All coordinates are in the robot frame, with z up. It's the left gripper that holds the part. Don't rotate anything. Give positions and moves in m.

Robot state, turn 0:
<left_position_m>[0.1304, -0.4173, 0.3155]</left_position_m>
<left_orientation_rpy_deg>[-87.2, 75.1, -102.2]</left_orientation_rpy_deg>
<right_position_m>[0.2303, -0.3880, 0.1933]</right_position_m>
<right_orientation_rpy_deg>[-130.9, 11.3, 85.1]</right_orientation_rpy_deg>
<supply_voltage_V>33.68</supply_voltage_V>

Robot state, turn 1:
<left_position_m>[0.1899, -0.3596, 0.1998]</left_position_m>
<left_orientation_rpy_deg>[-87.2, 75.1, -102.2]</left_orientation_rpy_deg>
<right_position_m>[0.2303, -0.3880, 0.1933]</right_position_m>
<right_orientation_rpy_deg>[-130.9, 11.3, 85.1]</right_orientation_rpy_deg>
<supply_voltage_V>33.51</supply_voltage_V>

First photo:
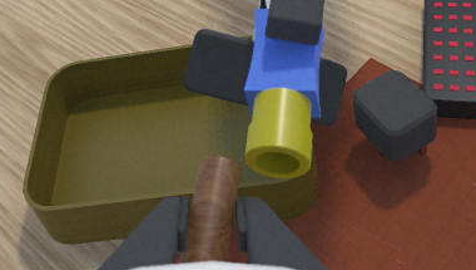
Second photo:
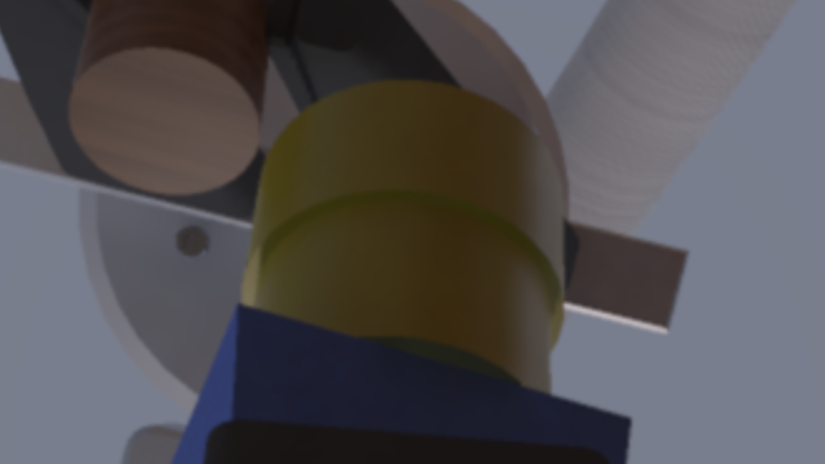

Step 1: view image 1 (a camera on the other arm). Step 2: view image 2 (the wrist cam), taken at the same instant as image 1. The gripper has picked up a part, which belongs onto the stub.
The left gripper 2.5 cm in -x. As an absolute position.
[0.1649, -0.3596, 0.1998]
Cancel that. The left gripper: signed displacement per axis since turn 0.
[0.0595, 0.0577, -0.1157]
